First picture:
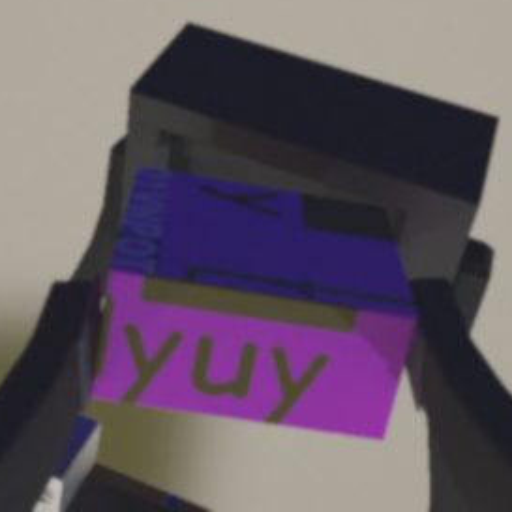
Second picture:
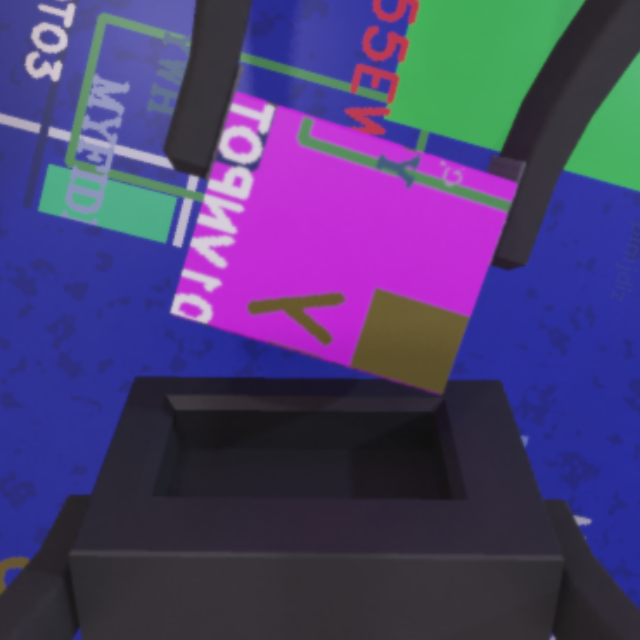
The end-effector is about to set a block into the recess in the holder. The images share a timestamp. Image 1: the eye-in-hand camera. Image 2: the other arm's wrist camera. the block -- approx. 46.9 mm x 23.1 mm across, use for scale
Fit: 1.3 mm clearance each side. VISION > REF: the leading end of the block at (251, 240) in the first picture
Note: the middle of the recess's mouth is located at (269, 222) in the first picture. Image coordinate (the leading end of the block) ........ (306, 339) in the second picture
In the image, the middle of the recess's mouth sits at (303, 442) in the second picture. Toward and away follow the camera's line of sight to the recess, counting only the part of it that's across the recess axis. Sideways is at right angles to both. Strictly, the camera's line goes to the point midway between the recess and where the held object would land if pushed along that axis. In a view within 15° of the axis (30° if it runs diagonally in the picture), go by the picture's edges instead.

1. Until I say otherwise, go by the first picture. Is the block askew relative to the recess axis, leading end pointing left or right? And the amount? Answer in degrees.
left, 13°

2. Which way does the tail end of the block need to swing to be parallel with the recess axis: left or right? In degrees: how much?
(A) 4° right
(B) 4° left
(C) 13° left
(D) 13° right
C

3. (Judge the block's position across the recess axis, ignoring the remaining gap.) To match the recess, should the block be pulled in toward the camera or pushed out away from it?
Pushed out

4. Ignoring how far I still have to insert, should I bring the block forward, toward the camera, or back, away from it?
I should bring it back.

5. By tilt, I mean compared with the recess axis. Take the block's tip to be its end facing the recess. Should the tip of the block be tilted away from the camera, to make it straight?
No

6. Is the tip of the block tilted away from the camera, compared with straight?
Yes

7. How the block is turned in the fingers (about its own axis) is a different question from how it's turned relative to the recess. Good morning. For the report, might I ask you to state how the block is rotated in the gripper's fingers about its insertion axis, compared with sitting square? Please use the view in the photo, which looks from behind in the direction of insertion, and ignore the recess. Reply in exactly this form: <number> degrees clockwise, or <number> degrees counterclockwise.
11 degrees clockwise

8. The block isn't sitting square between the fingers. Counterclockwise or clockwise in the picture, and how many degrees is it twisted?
Clockwise, 11°
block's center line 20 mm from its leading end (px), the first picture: (251, 297)
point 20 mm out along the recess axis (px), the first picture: (236, 287)
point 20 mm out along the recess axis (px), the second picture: (303, 344)
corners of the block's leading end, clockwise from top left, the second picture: (186, 289), (420, 360), (441, 396), (169, 314)
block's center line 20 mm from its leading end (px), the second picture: (341, 232)
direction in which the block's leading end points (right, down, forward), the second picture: [-0.30, 0.94, 0.16]
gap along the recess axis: 16 mm
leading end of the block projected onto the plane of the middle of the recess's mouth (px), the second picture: (306, 413)
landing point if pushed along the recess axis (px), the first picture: (277, 190)

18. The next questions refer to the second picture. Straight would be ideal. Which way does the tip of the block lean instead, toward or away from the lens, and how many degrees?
Toward the lens, 16°
